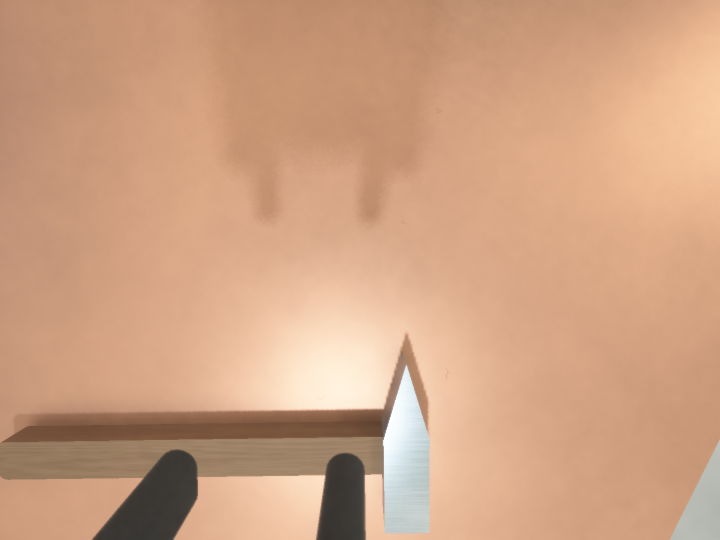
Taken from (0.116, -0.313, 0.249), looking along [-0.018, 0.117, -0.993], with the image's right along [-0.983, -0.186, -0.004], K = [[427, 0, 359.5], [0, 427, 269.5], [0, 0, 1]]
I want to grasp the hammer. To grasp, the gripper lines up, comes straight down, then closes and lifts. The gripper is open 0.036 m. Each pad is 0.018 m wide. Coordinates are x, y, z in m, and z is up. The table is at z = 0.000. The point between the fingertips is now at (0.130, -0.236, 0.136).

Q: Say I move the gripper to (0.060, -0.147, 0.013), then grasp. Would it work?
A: Yes.

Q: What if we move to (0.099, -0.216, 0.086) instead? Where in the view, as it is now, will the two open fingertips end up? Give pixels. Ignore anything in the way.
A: (315, 464) and (404, 466)

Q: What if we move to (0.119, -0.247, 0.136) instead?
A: (244, 449) and (372, 452)
